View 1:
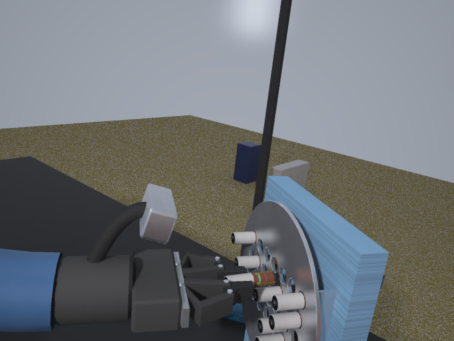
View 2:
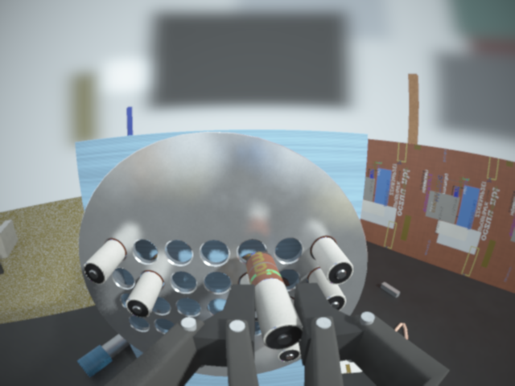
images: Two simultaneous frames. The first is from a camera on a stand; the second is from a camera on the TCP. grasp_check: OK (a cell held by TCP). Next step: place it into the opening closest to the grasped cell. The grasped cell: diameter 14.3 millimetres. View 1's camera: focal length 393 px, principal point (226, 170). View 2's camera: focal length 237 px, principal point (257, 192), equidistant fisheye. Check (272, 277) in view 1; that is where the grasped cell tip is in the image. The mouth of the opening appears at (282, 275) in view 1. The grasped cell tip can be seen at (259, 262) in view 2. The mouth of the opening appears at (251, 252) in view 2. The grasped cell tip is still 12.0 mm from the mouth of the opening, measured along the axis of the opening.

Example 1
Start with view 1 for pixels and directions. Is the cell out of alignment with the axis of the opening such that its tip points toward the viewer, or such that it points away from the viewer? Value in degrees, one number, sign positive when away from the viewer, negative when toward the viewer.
4
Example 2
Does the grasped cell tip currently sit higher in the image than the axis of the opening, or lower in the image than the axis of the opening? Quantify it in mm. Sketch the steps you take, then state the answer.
Tip at (272, 277), opening at (282, 275)
Gap along the axis ≈ 12.0 mm
Pushed straight in, it lands at (283, 276)
Its miss has a component of 1.3 px toward the bottom of the picture
Scale that way ≈ 1.03 px/mm
Offset = 1.3 / 1.03 = 1.3 mm
Answer: lower, 1.3 mm
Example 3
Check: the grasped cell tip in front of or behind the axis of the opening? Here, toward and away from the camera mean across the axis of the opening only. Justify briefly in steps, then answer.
View 1: tip at (272, 277), opening at (282, 275)
View 2: tip at (259, 262), opening at (251, 252)
Let g be the gap along the axis, d the offset away from view 1's camera, and s the offset downward in view 1
s ≈ 1.3 mm
In view 1 it looks 9.6 mm out along the axis: 0.91 g + 0.43 d = 9.6
In view 2 it looks 3.3 mm across the axis (right is positive): -0.87 d + 0.49 s = 3.3
Solving: g = 12.0 mm, d = -3.1 mm
Answer: in front
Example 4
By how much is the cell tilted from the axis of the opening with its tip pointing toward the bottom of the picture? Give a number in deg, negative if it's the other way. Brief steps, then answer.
Tip at (272, 277)
20 mm back along its center line: (254, 279)
If it were straight, that would be at (254, 278)
The difference has a component of 1.1 px toward the bottom of the picture
At about 1.07 px/mm, that's 1.1 / 1.07 = 1.0 mm
Its rear end leans asin(1.0 / 20) = 3° that way, so its tip points toward the top of the picture
Answer: -3
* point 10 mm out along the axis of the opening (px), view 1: (273, 276)
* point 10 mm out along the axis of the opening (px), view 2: (253, 262)
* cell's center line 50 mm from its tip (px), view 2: (284, 338)
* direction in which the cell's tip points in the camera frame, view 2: [-0.16, -0.26, 0.95]
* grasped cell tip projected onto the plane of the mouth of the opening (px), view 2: (257, 251)
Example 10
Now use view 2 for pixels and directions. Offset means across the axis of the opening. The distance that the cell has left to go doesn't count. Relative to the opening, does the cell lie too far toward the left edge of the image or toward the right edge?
It lies too far toward the right edge.
